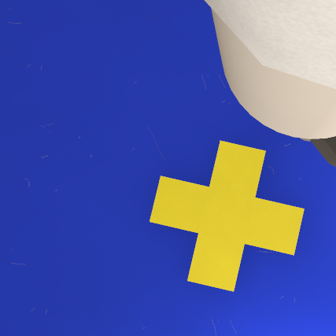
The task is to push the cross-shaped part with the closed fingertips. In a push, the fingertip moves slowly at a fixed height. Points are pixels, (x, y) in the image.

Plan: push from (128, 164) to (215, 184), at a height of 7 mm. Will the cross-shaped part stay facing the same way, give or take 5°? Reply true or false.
false

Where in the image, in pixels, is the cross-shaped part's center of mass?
(227, 215)
